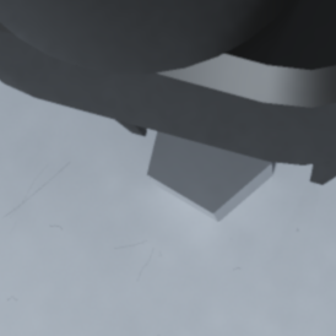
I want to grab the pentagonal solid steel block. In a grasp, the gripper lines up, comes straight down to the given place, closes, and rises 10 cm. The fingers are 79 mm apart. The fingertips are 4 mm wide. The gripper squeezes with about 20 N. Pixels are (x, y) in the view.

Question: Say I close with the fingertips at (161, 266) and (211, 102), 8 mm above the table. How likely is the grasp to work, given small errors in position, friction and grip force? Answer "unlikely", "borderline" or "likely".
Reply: borderline
